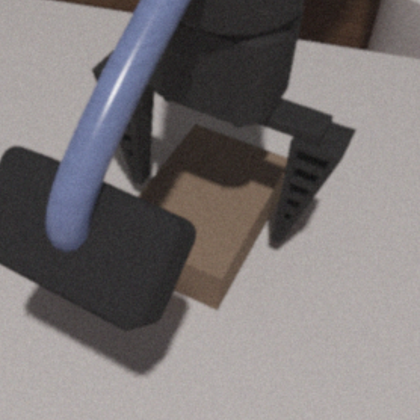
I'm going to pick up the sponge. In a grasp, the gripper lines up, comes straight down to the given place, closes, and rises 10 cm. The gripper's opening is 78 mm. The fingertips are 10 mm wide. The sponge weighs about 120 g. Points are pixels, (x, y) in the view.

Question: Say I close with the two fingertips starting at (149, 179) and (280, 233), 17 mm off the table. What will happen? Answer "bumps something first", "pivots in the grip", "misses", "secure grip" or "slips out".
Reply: secure grip
